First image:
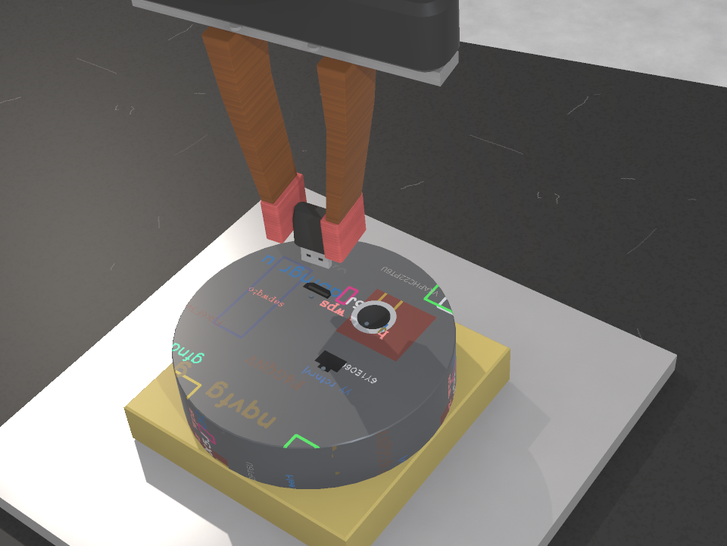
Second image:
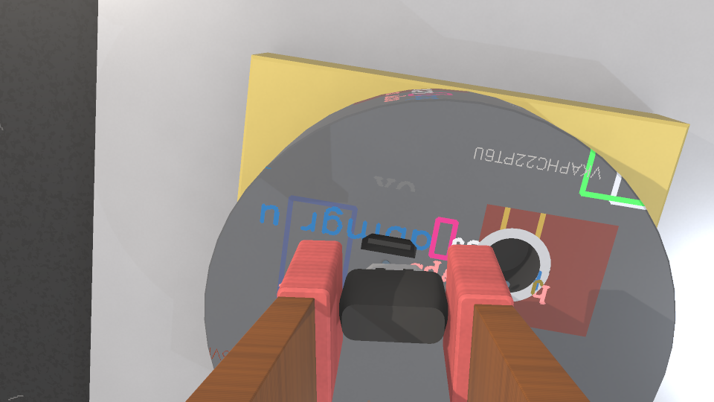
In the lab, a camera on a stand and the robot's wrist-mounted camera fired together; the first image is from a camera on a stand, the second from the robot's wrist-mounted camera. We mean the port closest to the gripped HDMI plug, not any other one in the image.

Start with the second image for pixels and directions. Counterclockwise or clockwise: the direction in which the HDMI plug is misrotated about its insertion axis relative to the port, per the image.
counterclockwise
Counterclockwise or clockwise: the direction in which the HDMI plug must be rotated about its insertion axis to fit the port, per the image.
clockwise
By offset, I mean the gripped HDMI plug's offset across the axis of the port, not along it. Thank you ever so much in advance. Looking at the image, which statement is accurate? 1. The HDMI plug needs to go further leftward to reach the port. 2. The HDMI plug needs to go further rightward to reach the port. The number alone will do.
1
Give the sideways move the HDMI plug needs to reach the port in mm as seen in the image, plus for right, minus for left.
-1 mm
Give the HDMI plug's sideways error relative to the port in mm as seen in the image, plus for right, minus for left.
+1 mm
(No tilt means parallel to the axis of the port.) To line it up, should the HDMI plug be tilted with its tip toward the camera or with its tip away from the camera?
Tilt it 5° with its tip toward the camera.
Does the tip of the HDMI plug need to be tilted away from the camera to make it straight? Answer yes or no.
no
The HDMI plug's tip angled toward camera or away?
away
